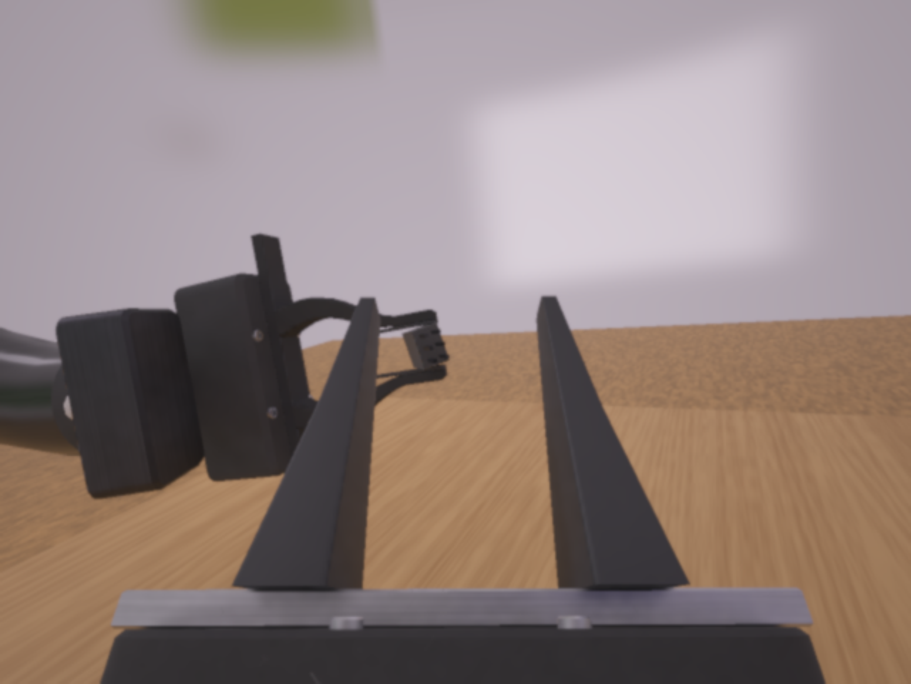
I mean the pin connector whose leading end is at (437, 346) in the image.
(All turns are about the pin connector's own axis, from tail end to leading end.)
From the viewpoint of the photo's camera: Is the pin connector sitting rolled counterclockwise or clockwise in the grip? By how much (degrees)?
Counterclockwise, 9°

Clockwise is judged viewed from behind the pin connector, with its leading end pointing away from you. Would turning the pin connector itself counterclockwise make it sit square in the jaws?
Yes

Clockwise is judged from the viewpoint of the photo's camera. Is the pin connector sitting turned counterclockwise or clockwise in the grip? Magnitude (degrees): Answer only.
Counterclockwise, 9°

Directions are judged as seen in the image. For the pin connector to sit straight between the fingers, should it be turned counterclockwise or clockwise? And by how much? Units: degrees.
Clockwise, 9°
